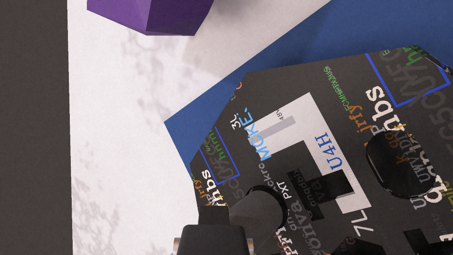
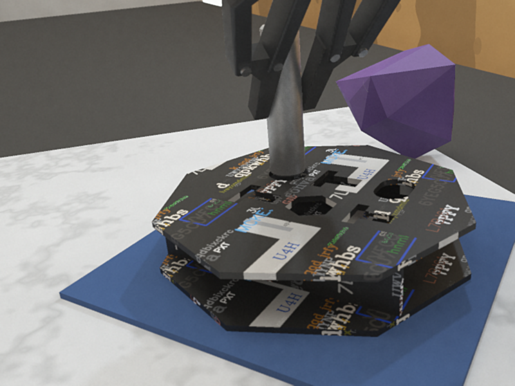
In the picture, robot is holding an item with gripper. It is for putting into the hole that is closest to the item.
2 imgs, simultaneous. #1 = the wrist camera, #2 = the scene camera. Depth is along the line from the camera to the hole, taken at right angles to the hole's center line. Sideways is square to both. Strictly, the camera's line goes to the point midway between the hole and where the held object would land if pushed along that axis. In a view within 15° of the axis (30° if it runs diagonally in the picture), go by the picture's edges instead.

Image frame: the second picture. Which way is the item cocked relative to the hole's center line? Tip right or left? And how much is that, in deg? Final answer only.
0°
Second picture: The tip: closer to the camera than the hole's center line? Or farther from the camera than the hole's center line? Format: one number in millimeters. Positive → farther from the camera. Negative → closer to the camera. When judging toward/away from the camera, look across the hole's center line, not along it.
-0.1
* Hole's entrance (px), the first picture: (265, 207)
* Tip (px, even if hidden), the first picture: (264, 209)
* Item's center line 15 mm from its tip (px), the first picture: (247, 225)
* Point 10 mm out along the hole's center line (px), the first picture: (254, 217)
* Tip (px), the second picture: (288, 171)
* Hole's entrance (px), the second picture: (288, 172)
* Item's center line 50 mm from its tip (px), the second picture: (282, 77)
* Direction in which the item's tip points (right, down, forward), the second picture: [0.08, 0.91, 0.40]
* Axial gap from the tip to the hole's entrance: 1.1 mm
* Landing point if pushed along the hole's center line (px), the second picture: (288, 173)
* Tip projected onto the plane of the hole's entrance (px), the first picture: (265, 208)
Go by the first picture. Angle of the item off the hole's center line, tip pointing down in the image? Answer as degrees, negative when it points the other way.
0
